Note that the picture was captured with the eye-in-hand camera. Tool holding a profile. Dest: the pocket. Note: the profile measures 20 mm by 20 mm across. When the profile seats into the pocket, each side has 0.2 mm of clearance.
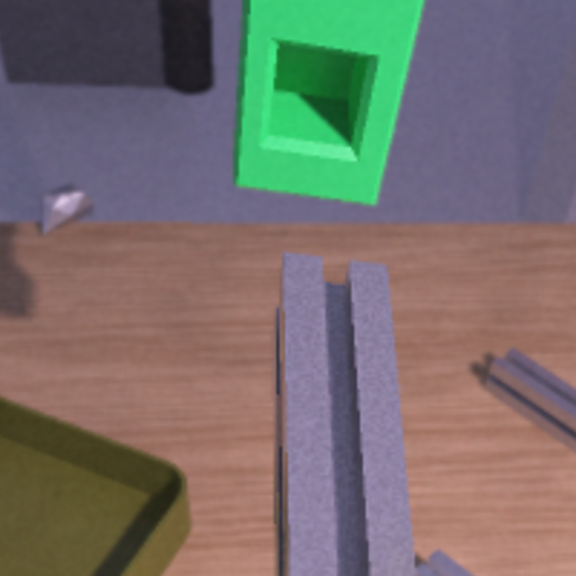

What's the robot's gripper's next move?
It's lined up and straight, so slide it straight in.
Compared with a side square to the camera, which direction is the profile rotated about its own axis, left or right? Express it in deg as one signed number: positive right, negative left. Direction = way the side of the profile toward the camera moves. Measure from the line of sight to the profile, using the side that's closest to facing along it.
11.8
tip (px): (327, 301)
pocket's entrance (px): (316, 103)
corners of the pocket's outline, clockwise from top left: (277, 48), (369, 64), (351, 152), (268, 140)
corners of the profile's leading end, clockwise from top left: (283, 251), (387, 264), (365, 344), (272, 334)
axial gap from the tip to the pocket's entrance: 62.4 mm
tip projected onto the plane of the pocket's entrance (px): (317, 104)
